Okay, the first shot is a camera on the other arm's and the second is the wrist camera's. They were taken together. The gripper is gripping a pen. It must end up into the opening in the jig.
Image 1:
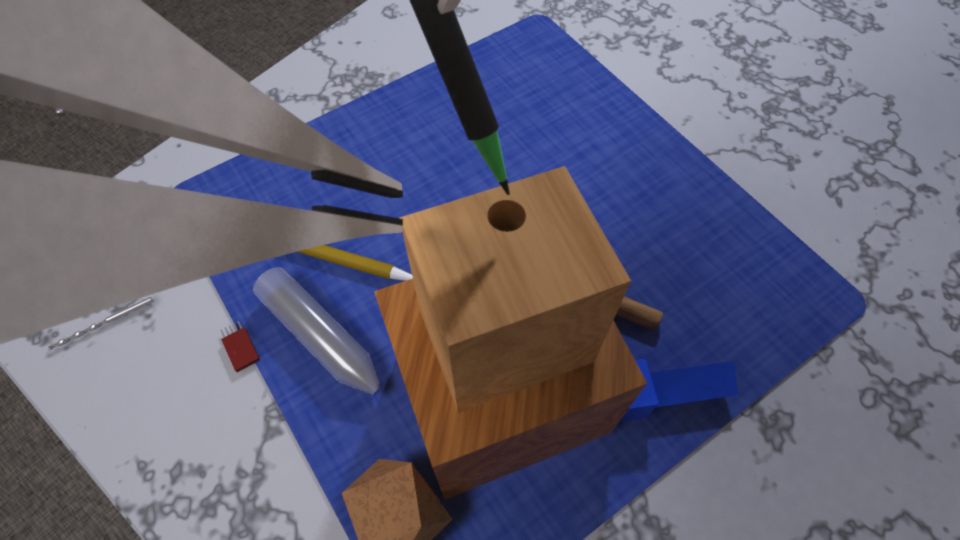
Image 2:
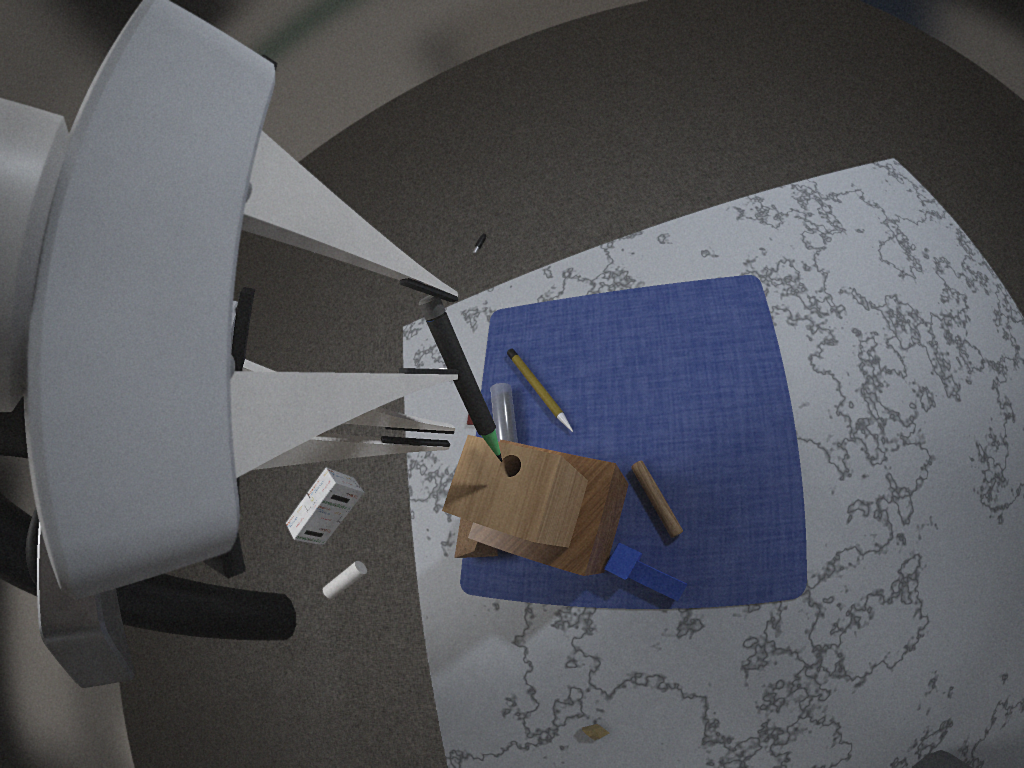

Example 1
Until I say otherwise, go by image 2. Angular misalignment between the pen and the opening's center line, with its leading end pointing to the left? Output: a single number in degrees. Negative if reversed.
-1

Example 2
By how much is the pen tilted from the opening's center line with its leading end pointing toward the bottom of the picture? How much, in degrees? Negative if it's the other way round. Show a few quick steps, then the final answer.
Leading end at (501, 461)
50 mm back along its center line: (465, 382)
If it were straight, that would be at (454, 432)
The difference has a component of 56.4 px toward the top of the picture
At about 2.06 px/mm, that's 56.4 / 2.06 = 27.4 mm
Its rear end leans asin(27.4 / 50) = 33° that way, so its leading end points toward the bottom of the picture
Answer: 33

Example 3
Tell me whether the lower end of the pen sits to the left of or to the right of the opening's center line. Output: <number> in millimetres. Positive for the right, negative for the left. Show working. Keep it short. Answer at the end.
Leading end at (501, 461), opening at (510, 465)
Gap along the axis ≈ 12.1 mm
Pushed straight in, it lands at (510, 466)
Its miss has a component of 0.1 px to the left
Scale that way ≈ 1.67 px/mm
Offset = 0.1 / 1.67 = 0.1 mm
Answer: -0.1
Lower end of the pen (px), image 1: (508, 194)
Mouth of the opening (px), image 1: (506, 215)
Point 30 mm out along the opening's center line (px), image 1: (509, 155)
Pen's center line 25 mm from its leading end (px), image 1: (479, 122)
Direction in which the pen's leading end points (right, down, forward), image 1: [0.36, 0.77, 0.53]
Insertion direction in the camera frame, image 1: [0.01, 0.49, 0.87]
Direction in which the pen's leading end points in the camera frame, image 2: [0.33, 0.84, 0.43]
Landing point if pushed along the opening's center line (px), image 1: (507, 216)
